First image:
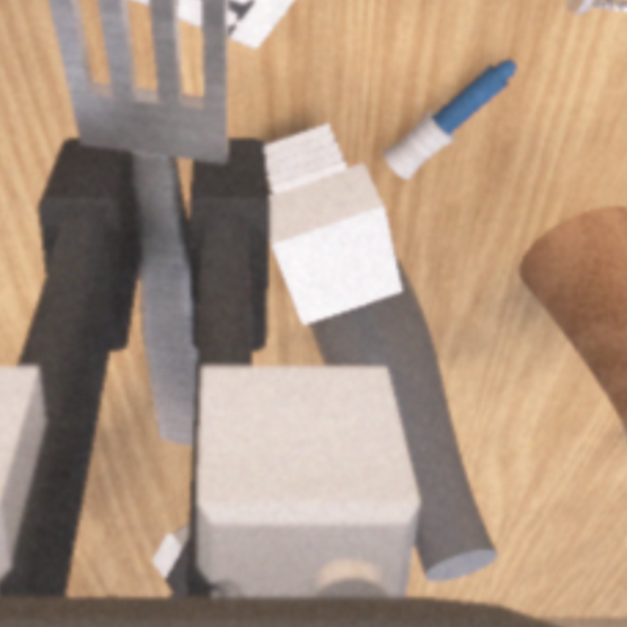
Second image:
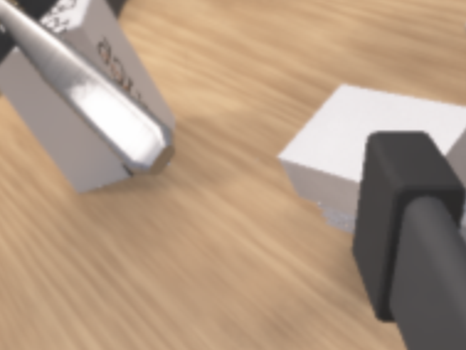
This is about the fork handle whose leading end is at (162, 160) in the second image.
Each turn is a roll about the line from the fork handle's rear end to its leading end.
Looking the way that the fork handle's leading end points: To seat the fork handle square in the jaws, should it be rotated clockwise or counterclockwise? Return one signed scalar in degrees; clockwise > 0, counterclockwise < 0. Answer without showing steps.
-10
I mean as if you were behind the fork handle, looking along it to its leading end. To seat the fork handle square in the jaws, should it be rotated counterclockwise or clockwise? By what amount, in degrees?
10° counterclockwise
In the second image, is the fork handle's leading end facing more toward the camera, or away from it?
toward
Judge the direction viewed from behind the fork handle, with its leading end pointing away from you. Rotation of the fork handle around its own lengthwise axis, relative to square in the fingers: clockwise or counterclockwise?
clockwise
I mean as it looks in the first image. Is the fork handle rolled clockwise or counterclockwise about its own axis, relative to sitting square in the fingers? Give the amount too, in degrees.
10° clockwise
